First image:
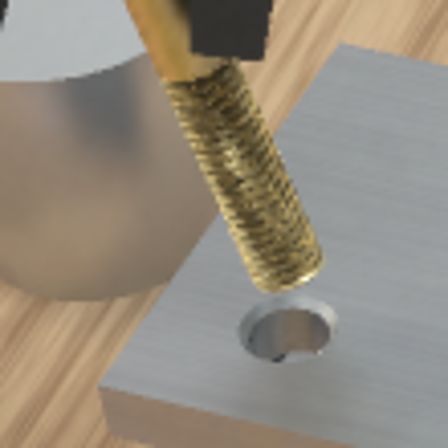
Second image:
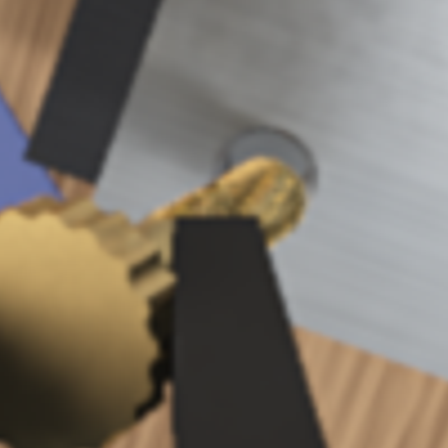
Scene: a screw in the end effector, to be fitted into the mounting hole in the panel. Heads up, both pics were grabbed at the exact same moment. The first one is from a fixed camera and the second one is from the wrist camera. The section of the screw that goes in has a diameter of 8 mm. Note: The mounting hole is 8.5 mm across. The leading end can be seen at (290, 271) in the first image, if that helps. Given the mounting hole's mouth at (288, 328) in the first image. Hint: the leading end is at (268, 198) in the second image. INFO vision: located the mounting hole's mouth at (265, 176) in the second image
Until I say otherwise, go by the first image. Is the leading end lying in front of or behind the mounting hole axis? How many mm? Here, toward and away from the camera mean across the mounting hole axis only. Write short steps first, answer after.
The first image: leading end at (290, 271), mounting hole at (288, 328)
The second image: leading end at (268, 198), mounting hole at (265, 176)
Let g be the gap along the axis, d the offset away from the first image's camera, and s the offset to the right in the first image
s ≈ 1.1 mm
In the first image it looks 5.9 mm out along the axis: 0.73 g + 0.69 d = 5.9
In the second image it looks 1.9 mm out along the axis: 0.38 g - 0.86 d - 0.35 s = 1.9
Solving: g = 7.5 mm, d = 0.6 mm
Final answer: behind, 0.6 mm

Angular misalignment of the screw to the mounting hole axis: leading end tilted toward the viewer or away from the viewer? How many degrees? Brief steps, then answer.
If it were straight, the screw would be seen about 48° from end-on
It's seen about 61° from end-on
Its rear end leans 61 - 48 = 13° away from the viewer, so its leading end points toward the viewer
Final answer: toward, 13°

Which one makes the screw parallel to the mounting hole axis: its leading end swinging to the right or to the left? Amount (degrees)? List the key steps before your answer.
Leading end at (290, 271)
30 mm back along its center line: (179, 27)
If it were straight, that would be at (255, 44)
The difference has a component of 72.2 px to the left
At about 10.55 px/mm, that's 72.2 / 10.55 = 6.8 mm
Its rear end leans asin(6.8 / 30) = 13° that way, so its leading end points to the right
Final answer: left, 13°

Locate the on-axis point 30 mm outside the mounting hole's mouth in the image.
(254, 110)

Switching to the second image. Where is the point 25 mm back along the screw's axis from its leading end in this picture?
(166, 259)

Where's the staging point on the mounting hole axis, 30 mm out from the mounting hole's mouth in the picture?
(236, 308)

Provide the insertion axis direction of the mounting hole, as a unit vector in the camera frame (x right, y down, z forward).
[0.12, -0.40, 0.91]

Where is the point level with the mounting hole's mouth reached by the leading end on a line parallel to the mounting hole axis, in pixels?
(274, 169)

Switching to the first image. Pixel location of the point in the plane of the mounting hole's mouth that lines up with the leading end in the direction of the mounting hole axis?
(298, 323)

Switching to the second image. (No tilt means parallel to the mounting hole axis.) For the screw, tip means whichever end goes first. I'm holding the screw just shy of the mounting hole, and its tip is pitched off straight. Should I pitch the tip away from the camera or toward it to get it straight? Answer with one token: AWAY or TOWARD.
TOWARD

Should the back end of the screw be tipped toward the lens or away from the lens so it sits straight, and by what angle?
Away from the lens, 6°

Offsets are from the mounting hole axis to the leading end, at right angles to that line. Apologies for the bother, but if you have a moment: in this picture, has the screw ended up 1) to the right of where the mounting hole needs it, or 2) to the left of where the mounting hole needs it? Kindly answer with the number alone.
1

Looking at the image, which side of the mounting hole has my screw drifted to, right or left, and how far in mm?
Right, 0.8 mm
